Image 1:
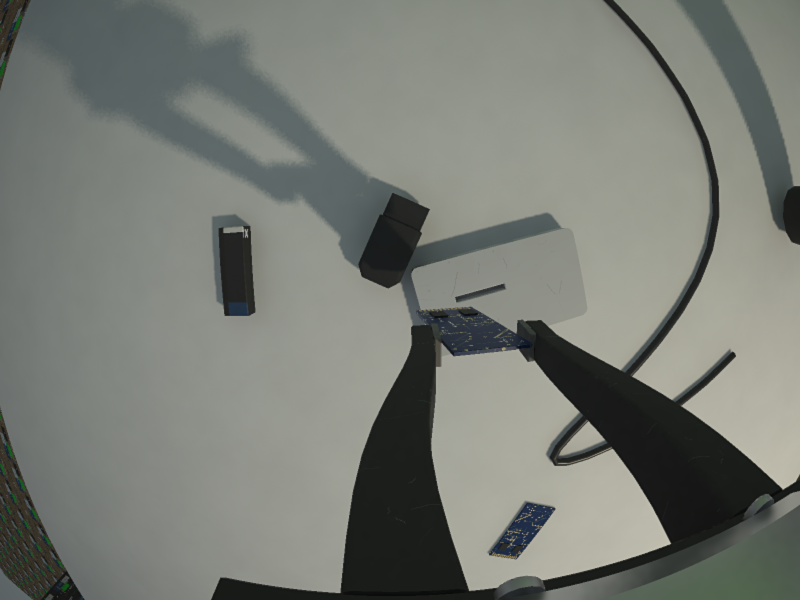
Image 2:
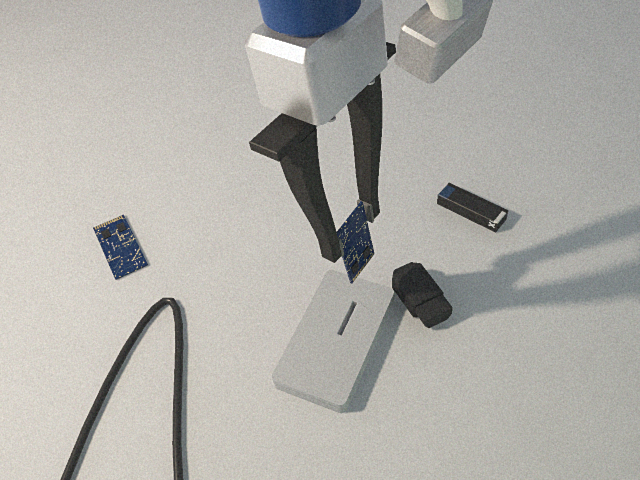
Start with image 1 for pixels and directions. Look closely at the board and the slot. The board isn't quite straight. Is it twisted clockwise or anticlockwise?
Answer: clockwise
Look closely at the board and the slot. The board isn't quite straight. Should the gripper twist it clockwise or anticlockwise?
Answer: anticlockwise
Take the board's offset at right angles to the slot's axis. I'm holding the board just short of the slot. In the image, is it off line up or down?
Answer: down
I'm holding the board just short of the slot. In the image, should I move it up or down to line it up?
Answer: up
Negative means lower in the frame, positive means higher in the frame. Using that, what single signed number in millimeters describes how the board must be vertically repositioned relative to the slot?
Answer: +4 mm
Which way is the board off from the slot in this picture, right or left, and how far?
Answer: Left, 24 mm
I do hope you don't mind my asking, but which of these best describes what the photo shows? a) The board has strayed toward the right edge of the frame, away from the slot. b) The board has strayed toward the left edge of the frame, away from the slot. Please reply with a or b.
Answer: b
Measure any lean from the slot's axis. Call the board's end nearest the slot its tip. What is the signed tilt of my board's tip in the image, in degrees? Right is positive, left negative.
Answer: -10°
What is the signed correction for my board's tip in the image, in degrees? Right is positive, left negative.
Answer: 10°
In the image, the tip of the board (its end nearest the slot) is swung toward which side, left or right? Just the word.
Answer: left
